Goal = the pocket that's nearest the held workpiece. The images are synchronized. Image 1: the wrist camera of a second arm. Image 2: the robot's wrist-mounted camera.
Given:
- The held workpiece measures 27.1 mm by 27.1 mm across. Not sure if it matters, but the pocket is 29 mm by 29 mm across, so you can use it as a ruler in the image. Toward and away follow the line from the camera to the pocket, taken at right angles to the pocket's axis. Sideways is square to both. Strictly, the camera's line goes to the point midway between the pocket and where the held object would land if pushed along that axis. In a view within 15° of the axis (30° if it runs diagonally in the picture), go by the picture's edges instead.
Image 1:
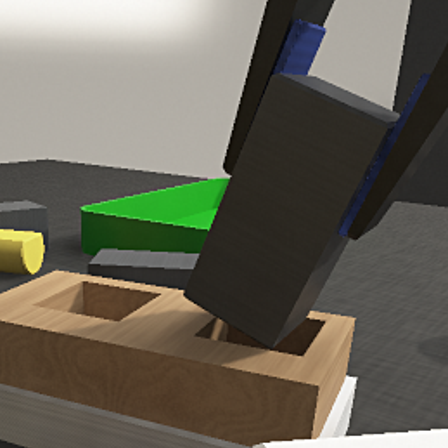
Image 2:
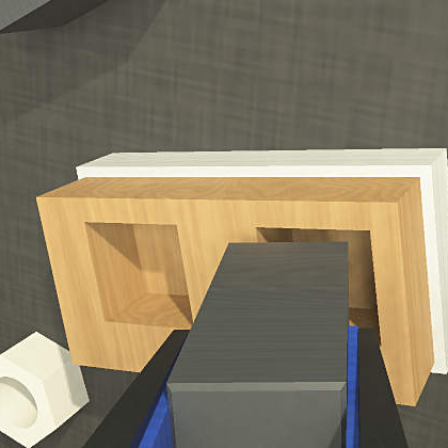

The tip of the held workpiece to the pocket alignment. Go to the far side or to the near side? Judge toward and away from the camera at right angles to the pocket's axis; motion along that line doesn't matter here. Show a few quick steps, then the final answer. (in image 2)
Image 2: tip at (290, 294), pocket at (317, 286)
Image 1: tip at (245, 309), pocket at (262, 328)
Let g be the gap along the axis, d the offset away from image 2's camera, and s the offset to the right in image 2
s ≈ -3.3 mm
In image 2 it looks 5.6 mm out along the axis: 0.57 g + 0.82 d + 0.01 s = 5.6
In image 1 it looks 4.5 mm out along the axis: 0.94 g - 0.17 d - 0.3 s = 4.5
Solving: g = 4.4 mm, d = 3.8 mm
Answer: Near side
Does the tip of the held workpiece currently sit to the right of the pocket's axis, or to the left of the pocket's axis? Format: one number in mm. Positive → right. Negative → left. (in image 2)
-3.3
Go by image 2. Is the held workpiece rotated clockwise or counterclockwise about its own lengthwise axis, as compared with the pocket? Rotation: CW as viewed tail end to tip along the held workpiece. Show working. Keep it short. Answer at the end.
Across its tip, its midline runs from (236, 295) to (345, 294)
Matched to the pocket, that would run from (237, 299) to (344, 289)
So it's rolled about 5° clockwise
Answer: Clockwise
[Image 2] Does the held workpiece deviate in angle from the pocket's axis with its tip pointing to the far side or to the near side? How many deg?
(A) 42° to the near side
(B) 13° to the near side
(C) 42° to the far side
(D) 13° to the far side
D
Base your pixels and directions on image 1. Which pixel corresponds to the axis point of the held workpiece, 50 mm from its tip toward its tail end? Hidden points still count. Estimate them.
(333, 126)
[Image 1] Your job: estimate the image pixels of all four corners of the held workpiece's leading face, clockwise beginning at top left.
(186, 298), (226, 276), (301, 320), (268, 348)
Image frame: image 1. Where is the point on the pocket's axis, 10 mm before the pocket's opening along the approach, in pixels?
(266, 292)
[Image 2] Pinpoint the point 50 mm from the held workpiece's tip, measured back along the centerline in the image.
(264, 434)
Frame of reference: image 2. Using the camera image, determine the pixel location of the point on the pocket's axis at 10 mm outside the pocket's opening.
(300, 305)
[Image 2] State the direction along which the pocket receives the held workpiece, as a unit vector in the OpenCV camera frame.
[0.34, -0.26, 0.90]
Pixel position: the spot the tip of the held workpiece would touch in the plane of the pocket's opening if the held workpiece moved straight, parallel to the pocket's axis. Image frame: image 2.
(298, 286)
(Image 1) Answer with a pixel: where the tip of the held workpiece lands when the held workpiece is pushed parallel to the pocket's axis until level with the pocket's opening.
(244, 325)
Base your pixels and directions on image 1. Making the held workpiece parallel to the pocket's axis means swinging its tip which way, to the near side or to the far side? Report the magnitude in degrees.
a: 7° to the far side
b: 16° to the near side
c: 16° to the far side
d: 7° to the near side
d
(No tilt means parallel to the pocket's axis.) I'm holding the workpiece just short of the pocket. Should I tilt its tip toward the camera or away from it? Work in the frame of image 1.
Toward the camera.
